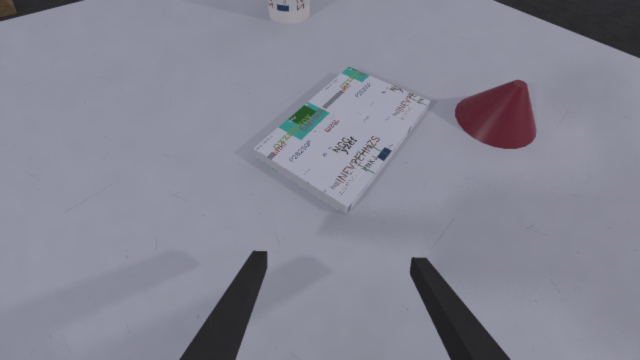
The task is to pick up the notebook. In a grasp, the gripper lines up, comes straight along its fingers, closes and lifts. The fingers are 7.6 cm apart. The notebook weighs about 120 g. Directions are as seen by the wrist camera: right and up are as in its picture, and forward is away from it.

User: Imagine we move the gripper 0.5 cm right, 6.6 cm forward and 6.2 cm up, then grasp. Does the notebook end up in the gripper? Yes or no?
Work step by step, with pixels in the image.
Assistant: Open fingertips: [290, 154] and [389, 157]
Their height above the table: 1.3 cm
Way in: a finger hits the notebook at [282, 159].
Answer: No

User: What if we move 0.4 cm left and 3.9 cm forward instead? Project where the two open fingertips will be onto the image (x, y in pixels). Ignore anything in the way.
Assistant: [272, 242] and [385, 246]

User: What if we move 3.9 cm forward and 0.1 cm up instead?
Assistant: [278, 240] and [391, 244]

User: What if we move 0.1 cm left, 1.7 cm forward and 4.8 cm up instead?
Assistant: [270, 170] and [398, 175]
